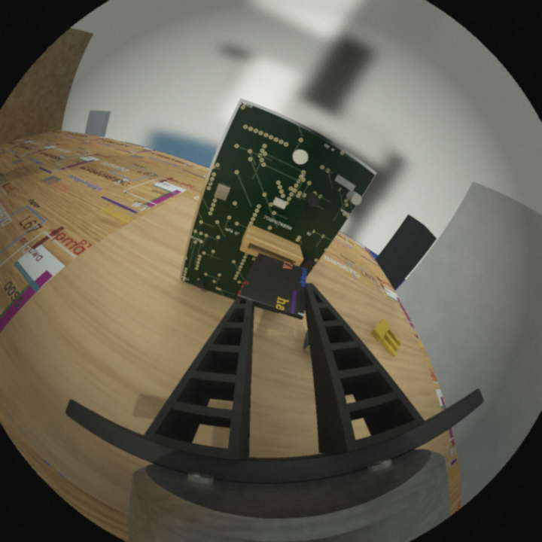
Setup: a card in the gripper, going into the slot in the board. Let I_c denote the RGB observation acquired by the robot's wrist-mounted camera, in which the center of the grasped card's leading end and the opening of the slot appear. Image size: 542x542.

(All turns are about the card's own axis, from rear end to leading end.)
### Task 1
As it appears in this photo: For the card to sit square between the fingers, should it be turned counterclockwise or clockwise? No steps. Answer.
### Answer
counterclockwise
